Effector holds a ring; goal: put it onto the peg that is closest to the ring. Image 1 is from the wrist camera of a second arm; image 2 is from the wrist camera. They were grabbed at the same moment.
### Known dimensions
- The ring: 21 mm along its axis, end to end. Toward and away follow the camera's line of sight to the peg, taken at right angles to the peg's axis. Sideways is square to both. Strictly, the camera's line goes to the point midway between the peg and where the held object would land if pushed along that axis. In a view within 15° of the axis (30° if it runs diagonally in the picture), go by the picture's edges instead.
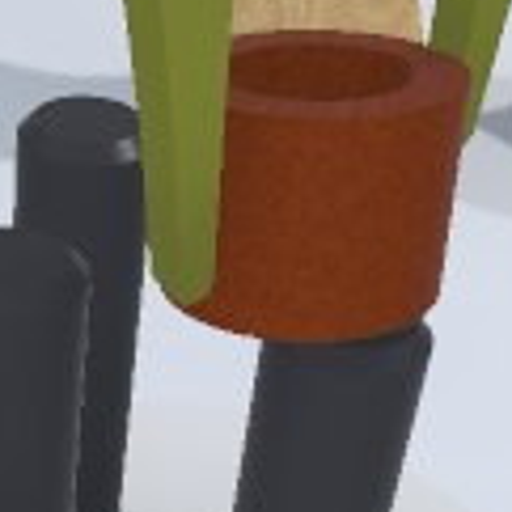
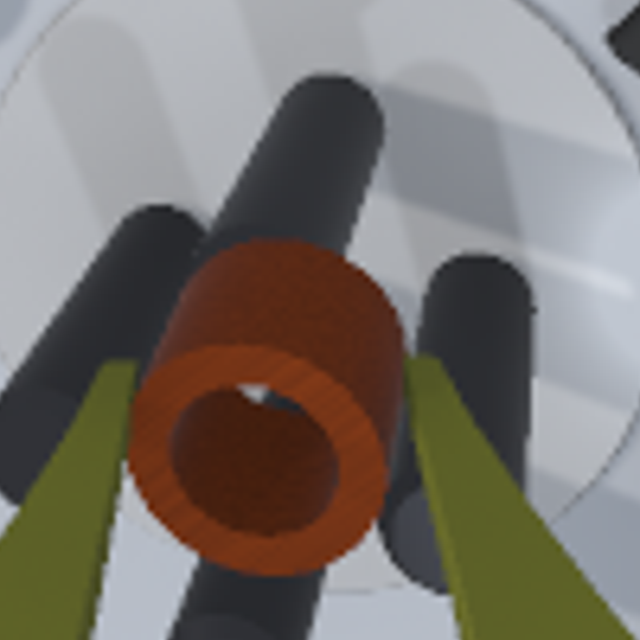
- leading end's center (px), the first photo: (297, 283)
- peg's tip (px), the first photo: (352, 313)
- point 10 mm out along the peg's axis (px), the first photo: (370, 225)
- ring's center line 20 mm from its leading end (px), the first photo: (315, 85)
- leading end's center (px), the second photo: (290, 344)
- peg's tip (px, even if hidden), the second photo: (253, 300)
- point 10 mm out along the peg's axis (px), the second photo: (236, 339)
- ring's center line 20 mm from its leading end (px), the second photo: (255, 453)
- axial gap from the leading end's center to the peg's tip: 3.3 mm
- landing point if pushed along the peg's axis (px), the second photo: (294, 331)
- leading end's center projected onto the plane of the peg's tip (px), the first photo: (292, 311)
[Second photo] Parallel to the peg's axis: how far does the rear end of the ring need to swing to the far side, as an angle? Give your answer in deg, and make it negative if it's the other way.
-7
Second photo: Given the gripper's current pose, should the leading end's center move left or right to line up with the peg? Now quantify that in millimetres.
left, 6.2 mm
